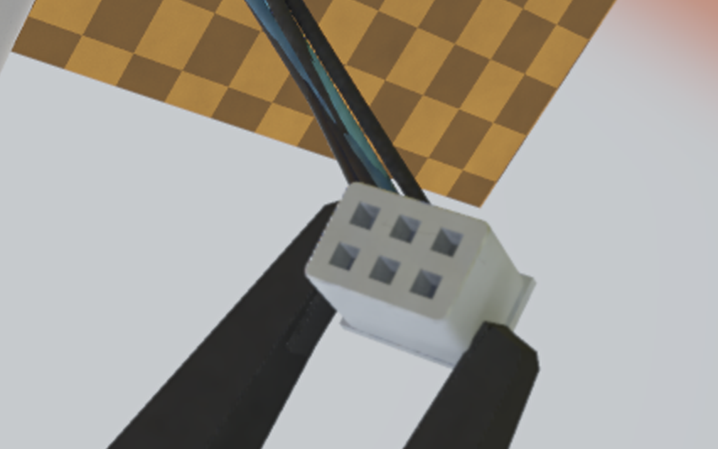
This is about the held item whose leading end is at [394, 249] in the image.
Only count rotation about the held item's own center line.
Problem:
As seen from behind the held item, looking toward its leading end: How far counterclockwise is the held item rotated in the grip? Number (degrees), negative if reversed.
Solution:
-20
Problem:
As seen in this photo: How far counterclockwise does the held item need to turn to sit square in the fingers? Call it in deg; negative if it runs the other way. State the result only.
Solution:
-20
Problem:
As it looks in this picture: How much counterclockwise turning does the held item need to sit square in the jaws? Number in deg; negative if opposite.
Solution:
-20
